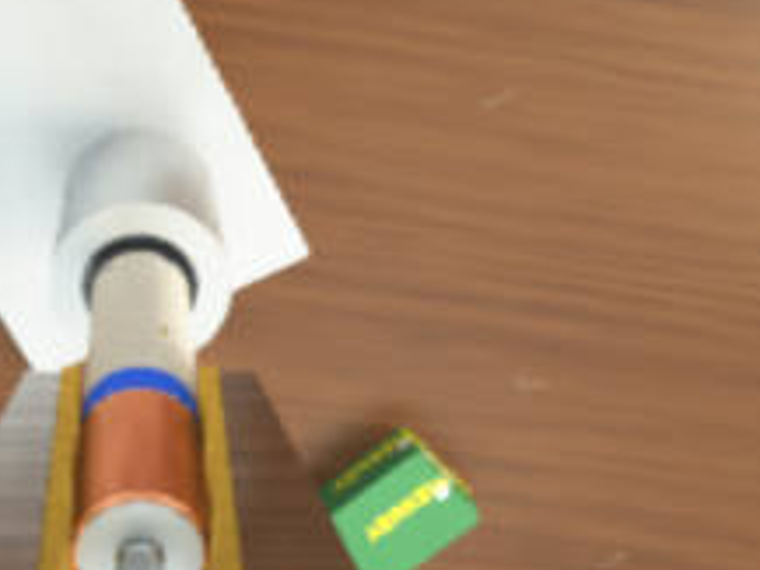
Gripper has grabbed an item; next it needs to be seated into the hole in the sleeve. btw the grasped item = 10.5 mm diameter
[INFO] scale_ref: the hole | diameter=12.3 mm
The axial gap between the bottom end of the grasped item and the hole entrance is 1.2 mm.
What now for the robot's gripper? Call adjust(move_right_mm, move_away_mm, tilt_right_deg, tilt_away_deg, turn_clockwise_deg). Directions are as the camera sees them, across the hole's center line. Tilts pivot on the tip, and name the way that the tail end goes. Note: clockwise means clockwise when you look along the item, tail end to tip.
adjust(0.0, -0.2, 0, 0, 0)
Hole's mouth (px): x=139, y=287
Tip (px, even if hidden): x=140, y=293
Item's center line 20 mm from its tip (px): x=140, y=387
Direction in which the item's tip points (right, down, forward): [0.00, -0.35, 0.94]
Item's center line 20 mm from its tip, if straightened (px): x=140, y=387
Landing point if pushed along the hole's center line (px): x=140, y=288
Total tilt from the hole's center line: 0°
